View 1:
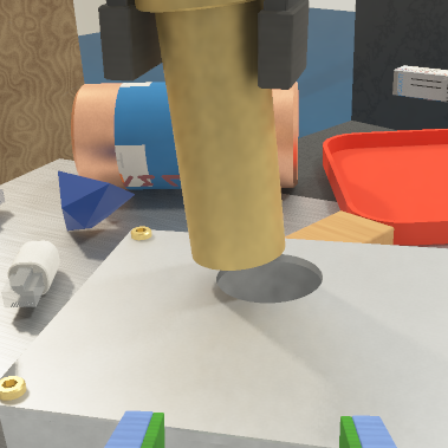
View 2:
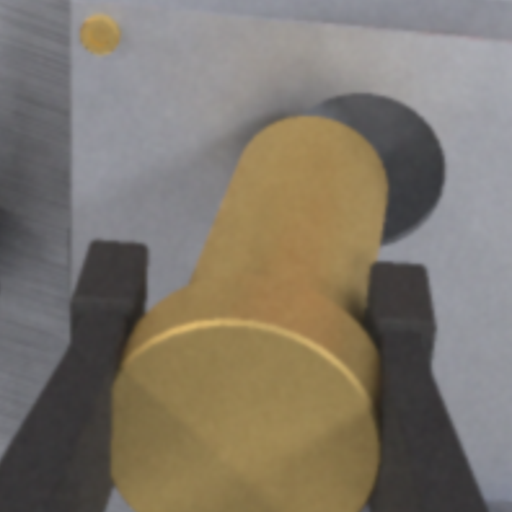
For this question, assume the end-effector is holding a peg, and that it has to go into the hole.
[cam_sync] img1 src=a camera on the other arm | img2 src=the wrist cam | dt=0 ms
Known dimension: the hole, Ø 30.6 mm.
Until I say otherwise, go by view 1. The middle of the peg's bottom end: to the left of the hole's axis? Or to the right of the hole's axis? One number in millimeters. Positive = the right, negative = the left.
-9
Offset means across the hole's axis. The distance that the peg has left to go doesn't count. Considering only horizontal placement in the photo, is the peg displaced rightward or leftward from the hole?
It's displaced leftward.
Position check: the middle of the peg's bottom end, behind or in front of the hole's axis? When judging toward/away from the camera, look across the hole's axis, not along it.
Behind
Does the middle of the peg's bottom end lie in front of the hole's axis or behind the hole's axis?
Behind
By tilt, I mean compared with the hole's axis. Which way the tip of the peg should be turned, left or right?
It should be turned to the left.
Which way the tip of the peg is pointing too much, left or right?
It points too much to the right.
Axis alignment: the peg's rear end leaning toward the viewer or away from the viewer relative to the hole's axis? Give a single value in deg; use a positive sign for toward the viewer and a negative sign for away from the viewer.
-1
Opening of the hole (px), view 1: (269, 276)
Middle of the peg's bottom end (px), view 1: (238, 249)
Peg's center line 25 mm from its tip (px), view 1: (228, 165)
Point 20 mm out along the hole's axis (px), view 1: (268, 212)
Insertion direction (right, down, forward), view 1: [0.04, 0.88, 0.48]
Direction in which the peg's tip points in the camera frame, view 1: [0.11, 0.88, 0.46]
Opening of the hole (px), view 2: (361, 173)
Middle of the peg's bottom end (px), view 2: (311, 187)
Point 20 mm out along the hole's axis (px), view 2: (360, 220)
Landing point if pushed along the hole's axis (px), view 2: (312, 169)
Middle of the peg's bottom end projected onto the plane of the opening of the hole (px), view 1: (239, 274)
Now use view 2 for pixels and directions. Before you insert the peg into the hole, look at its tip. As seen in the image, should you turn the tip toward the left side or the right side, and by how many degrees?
The left side, 4 degrees
